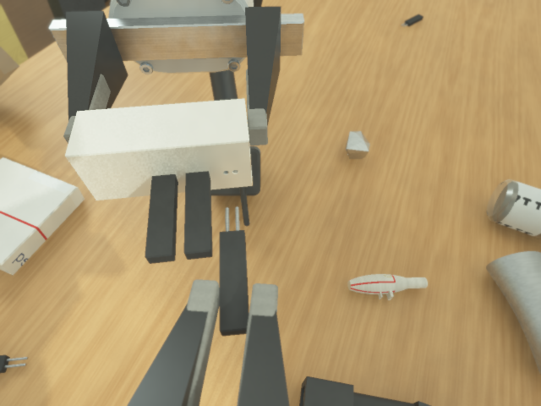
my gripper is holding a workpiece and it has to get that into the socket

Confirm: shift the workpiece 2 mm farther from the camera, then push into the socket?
Not yet. That move goes the wrong way. Shift the workpiece 2 mm closer to the camera. Then push it straight in.
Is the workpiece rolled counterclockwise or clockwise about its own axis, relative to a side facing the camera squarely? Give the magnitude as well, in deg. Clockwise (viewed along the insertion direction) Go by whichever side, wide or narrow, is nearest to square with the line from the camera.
Unclear from this view: probably between 1° clockwise and 27° counterclockwise. A closer look or another angle would help.
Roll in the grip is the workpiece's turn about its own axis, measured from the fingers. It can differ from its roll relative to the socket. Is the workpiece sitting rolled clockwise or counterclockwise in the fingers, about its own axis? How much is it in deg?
Can't tell exactly from this view: probably between 21° clockwise and 7° counterclockwise. I'd look again from closer, or from another side.
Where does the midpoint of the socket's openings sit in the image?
(230, 172)
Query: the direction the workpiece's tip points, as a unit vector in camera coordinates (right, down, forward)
[-0.09, -0.81, 0.58]
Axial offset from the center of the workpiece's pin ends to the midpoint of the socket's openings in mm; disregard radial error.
11 mm
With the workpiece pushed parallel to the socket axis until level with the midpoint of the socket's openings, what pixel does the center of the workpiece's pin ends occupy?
(229, 176)
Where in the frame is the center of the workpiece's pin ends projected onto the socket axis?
(233, 204)
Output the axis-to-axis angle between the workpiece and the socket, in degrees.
2°
